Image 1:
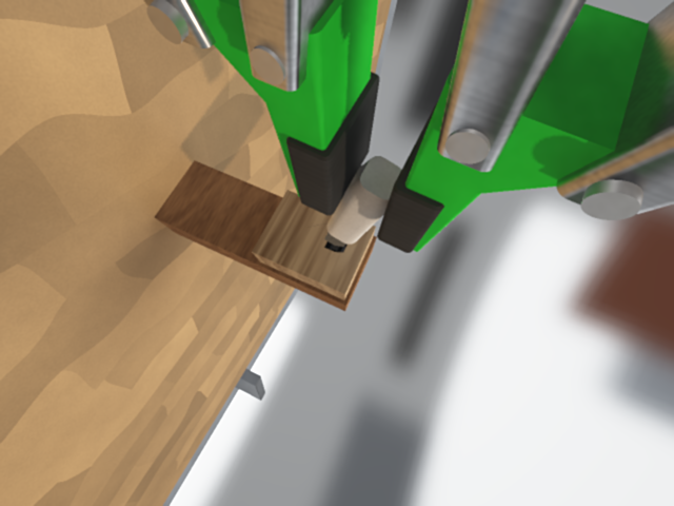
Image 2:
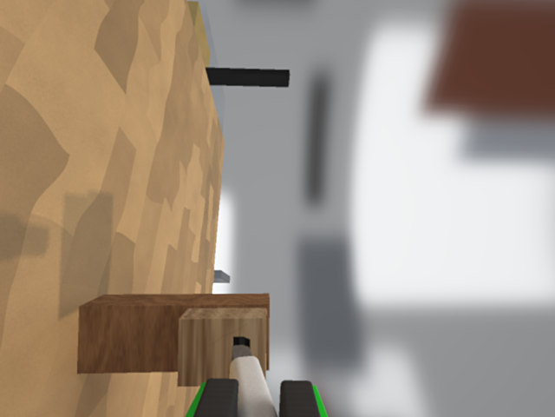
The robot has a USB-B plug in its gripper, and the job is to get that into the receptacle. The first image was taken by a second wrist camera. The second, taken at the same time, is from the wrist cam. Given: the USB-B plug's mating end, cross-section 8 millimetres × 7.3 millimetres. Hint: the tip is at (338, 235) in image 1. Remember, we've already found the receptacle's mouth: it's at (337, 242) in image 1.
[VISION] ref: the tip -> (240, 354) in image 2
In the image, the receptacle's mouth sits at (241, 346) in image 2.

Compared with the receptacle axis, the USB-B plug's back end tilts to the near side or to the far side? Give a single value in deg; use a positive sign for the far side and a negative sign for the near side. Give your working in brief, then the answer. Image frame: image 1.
Tip at (338, 235)
30 mm back along its center line: (361, 204)
If it were straight, that would be at (338, 193)
The difference has a component of 9.6 px to the near side
At about 3.37 px/mm, that's 9.6 / 3.37 = 2.8 mm
Its back end leans asin(2.8 / 30) = 5° that way, so its tip points to the far side
Final answer: -5
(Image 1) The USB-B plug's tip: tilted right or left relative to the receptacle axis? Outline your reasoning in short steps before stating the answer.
Tip at (338, 235)
30 mm back along its center line: (361, 204)
If it were straight, that would be at (338, 193)
The difference has a component of 23.6 px right
At about 3.76 px/mm, that's 23.6 / 3.76 = 6.3 mm
Its back end leans asin(6.3 / 30) = 12° that way, so its tip points left
Final answer: Left
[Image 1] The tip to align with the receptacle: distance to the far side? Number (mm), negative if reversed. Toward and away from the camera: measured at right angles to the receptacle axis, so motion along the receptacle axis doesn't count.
0.0
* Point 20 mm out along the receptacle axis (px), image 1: (337, 220)
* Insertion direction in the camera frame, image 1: [0.00, 0.31, 0.95]
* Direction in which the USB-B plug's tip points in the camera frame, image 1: [-0.21, 0.21, 0.95]
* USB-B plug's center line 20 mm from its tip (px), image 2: (247, 385)
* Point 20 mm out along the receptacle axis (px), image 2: (235, 374)
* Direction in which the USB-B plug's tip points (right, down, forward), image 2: [-0.27, 0.03, 0.96]
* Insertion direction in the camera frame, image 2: [-0.04, 0.03, 1.00]
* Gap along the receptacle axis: 6.9 mm
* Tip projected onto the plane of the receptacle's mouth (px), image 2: (241, 345)
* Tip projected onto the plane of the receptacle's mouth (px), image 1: (338, 242)
